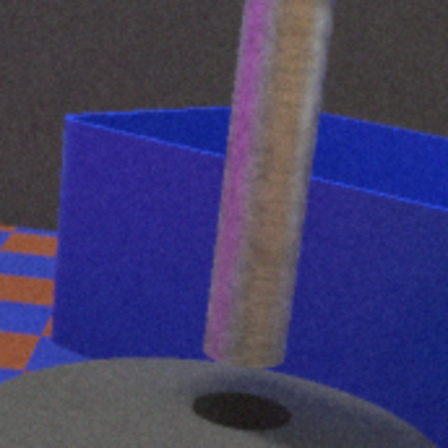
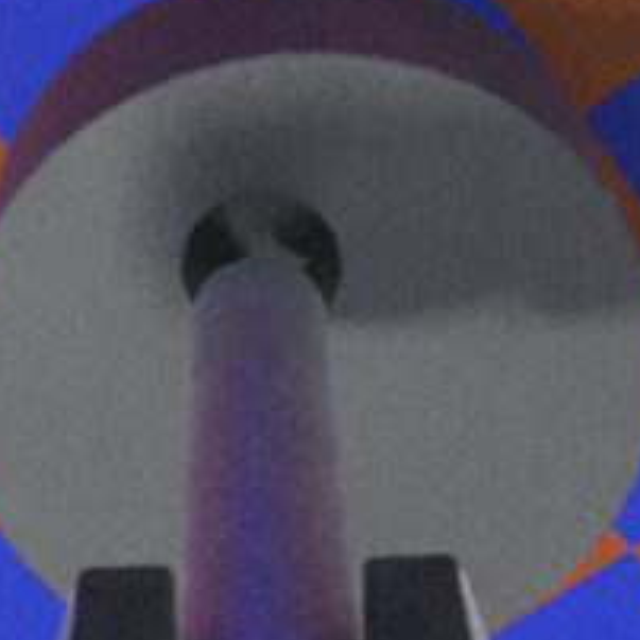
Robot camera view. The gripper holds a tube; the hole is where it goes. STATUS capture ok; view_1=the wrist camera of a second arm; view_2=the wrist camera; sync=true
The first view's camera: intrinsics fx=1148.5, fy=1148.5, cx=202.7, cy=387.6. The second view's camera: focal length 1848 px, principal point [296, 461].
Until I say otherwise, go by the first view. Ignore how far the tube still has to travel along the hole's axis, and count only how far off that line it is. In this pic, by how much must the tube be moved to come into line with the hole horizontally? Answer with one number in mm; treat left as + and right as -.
-1.1 mm
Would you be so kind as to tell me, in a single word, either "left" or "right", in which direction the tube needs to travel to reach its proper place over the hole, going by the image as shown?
right
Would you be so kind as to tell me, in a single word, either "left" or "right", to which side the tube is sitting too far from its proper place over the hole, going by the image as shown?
left
